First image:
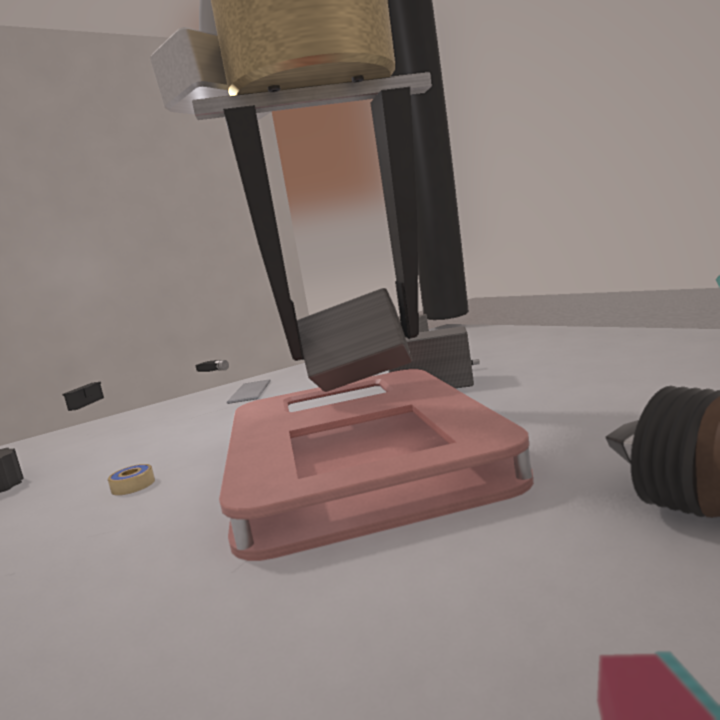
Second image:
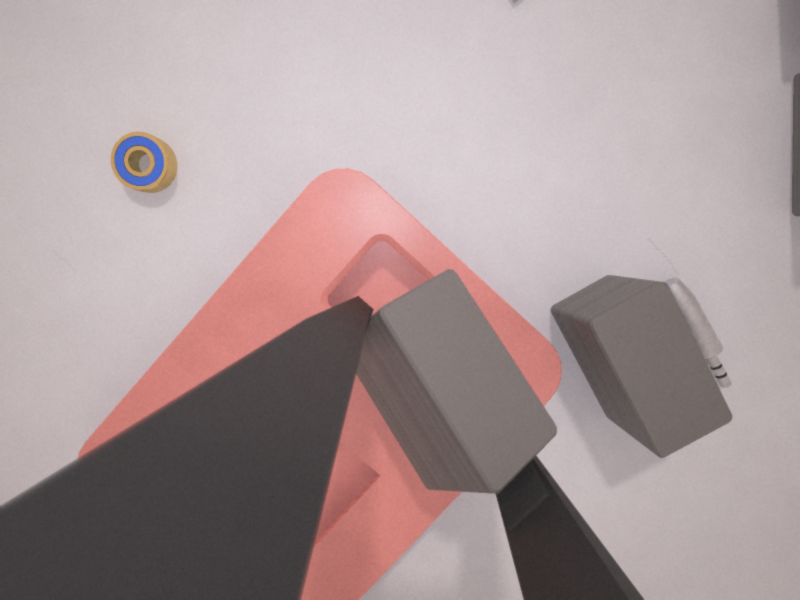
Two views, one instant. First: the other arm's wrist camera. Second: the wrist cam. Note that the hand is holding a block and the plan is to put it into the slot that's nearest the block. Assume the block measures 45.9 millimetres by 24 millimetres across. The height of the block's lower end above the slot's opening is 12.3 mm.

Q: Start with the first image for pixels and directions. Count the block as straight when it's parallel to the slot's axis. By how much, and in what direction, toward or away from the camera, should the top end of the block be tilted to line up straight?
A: 34° toward the camera
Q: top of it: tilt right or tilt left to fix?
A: right
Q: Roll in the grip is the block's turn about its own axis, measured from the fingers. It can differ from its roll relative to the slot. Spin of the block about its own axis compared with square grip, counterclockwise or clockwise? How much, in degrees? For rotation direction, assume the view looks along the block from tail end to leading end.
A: clockwise, 19°
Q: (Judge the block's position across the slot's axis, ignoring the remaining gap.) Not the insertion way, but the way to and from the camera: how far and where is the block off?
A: 11.7 mm too close to the camera
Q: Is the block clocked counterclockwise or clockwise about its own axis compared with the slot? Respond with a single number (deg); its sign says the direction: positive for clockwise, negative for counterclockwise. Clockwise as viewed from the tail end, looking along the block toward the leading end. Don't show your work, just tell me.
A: 19
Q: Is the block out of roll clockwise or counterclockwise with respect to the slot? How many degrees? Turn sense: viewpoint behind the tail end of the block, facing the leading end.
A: clockwise, 19°
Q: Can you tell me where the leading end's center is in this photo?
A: [362, 370]
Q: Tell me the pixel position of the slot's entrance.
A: [336, 394]
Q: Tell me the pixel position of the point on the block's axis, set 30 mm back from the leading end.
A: [346, 314]
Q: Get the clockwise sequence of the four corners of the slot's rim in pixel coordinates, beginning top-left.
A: [286, 398], [378, 379], [390, 390], [289, 411]
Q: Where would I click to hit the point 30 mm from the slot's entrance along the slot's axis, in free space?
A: [325, 334]
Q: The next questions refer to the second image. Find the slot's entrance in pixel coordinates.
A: [411, 321]
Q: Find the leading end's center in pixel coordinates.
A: [414, 393]
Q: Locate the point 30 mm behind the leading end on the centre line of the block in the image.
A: [472, 372]
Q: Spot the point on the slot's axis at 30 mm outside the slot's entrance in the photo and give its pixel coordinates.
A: [419, 343]
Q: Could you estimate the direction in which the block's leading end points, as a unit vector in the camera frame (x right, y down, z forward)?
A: [-0.39, 0.34, 0.85]
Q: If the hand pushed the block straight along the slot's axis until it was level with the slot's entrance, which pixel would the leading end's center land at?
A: [411, 380]
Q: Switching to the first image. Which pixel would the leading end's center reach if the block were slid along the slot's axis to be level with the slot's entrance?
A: [366, 395]
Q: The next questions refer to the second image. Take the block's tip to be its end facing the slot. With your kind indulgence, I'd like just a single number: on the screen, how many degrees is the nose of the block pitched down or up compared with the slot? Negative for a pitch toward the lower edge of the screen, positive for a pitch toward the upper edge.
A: -26°
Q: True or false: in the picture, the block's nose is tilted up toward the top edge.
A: False
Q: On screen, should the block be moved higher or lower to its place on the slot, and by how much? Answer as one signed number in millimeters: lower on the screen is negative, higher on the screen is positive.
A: +18.2 mm
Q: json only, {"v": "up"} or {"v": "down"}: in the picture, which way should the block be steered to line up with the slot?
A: {"v": "up"}
